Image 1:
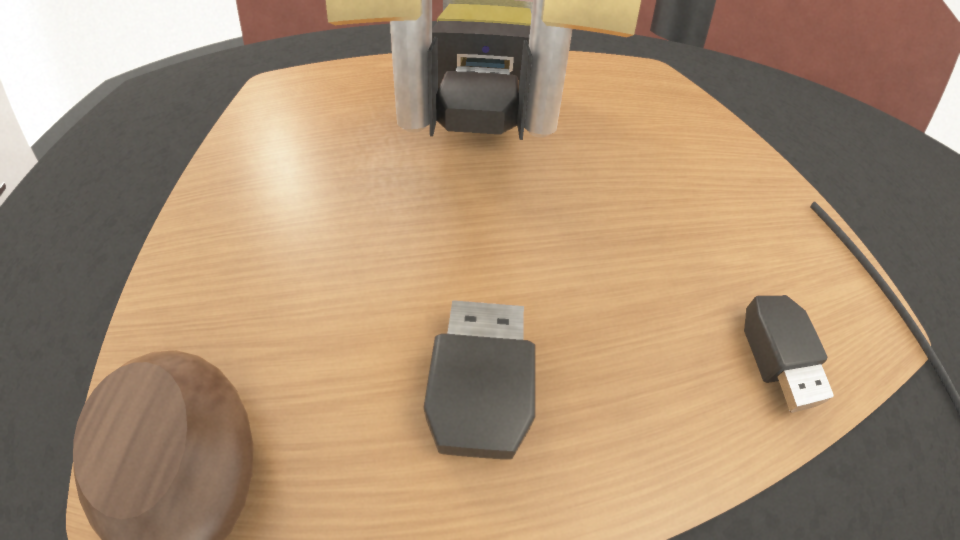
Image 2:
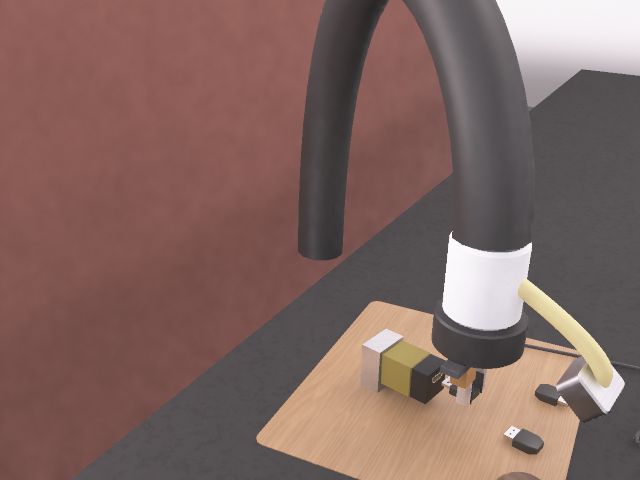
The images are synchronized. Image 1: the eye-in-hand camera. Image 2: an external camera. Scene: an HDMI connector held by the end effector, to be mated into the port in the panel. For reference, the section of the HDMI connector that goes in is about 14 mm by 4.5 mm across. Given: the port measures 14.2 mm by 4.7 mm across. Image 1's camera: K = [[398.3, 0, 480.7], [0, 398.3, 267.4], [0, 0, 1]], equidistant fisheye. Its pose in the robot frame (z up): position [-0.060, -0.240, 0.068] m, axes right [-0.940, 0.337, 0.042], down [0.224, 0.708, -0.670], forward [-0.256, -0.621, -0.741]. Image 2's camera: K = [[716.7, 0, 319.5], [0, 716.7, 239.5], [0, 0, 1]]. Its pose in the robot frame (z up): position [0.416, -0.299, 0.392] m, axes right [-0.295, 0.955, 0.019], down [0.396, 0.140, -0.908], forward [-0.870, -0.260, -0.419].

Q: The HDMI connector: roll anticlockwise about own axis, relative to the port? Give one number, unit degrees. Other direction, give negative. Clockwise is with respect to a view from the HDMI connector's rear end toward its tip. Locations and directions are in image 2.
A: 0.0
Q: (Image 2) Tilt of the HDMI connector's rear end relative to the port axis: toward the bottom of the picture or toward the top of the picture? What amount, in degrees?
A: 0.0 degrees
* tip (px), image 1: [483, 74]
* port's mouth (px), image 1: [484, 65]
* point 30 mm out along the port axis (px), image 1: [477, 107]
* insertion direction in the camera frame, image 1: [0.06, -0.74, 0.67]
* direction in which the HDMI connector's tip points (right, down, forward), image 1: [0.06, -0.74, 0.67]
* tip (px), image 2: [445, 380]
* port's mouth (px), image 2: [437, 377]
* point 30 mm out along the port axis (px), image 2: [468, 391]
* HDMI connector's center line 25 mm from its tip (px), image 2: [471, 393]
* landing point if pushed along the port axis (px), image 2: [437, 377]
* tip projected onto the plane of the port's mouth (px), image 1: [484, 65]
